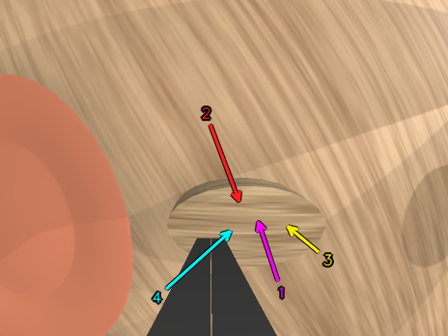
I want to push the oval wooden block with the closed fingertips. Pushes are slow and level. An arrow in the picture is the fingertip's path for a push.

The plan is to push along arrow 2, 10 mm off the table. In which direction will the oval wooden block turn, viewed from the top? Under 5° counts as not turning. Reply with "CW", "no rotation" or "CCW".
no rotation

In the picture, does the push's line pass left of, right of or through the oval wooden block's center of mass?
Through it

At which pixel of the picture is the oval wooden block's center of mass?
[245, 220]

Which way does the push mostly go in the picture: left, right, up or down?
down
